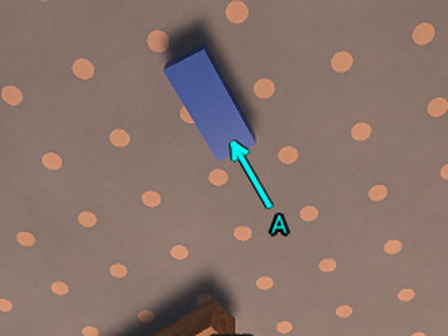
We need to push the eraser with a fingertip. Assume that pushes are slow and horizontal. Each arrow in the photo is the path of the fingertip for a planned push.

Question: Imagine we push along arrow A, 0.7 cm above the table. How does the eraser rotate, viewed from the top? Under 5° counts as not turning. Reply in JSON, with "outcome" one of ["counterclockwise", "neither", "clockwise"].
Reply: {"outcome": "neither"}

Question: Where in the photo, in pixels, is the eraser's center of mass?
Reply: (211, 104)

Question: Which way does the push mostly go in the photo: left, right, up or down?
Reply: up

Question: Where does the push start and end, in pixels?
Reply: From (269, 205) to (233, 144)
